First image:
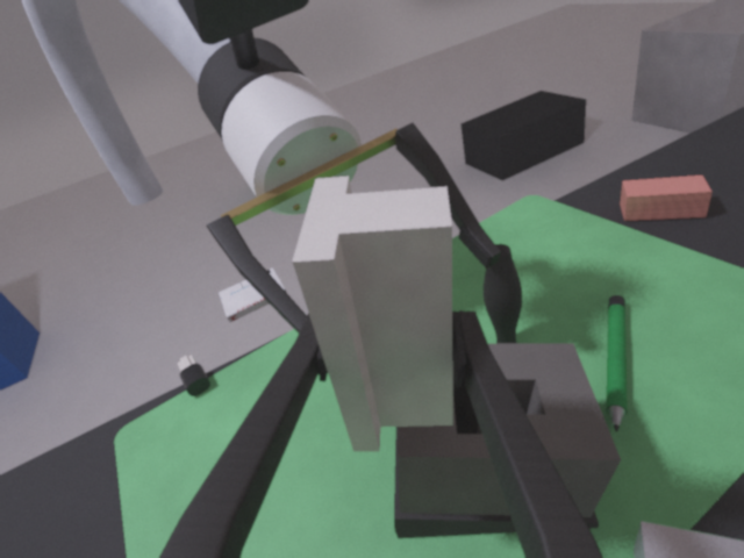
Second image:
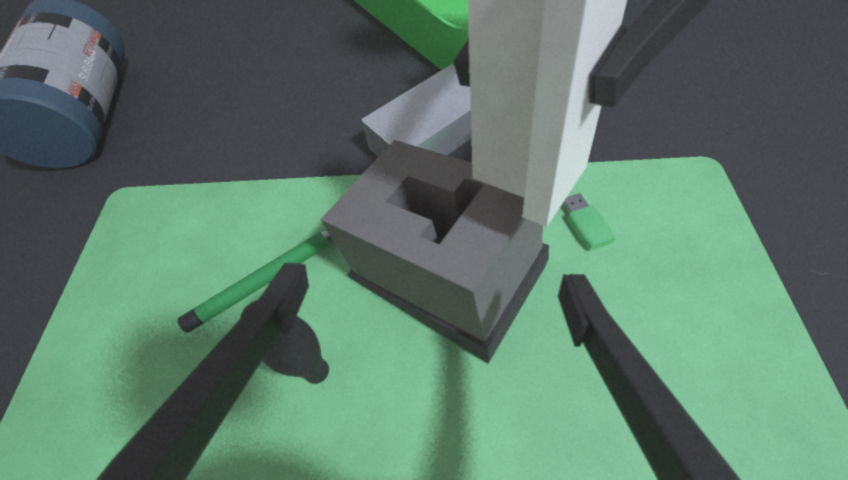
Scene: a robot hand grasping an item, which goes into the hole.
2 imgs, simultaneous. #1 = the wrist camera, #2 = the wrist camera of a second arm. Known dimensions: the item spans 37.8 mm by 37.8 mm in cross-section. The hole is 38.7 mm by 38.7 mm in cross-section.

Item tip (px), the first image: (403, 405)
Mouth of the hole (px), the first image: (496, 396)
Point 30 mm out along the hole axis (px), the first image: (505, 349)
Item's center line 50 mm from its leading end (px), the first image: (392, 323)
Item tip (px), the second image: (523, 179)
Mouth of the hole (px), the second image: (428, 200)
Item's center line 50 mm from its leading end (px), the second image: (534, 64)
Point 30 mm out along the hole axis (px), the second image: (413, 152)
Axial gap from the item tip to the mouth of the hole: 14.5 mm
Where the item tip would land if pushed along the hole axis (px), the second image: (524, 203)
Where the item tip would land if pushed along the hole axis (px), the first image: (404, 426)
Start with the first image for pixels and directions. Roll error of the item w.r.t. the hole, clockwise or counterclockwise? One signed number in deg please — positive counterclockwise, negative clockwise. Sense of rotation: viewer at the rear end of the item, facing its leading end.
0
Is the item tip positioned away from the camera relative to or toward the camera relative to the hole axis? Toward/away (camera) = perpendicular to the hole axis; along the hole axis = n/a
Toward
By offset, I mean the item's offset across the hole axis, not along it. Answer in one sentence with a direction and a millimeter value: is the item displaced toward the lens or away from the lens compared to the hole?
It is displaced 22.3 mm toward the lens.
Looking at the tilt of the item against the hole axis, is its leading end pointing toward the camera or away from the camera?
Away
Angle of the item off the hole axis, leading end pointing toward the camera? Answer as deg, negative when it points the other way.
-5
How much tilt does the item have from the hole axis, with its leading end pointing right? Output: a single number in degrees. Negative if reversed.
3
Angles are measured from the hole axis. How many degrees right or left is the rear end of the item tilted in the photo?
3° left.
